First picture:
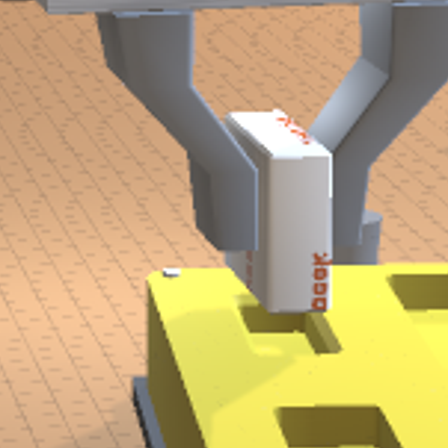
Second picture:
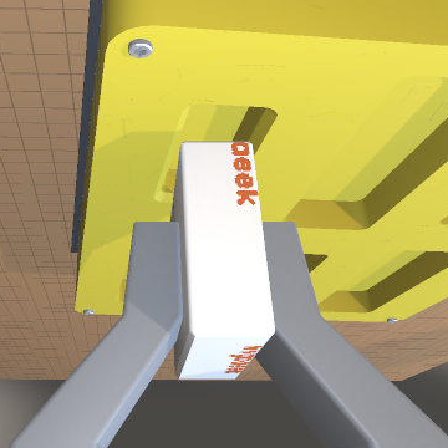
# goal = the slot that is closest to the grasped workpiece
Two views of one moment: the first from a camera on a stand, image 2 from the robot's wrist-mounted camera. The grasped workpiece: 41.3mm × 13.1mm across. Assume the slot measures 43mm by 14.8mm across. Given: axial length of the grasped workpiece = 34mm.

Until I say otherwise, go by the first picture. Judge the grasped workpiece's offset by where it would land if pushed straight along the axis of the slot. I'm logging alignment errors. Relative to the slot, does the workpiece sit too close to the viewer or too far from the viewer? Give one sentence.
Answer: It sits too far from the viewer.
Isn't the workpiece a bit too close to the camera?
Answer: No
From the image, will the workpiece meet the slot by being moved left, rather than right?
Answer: No
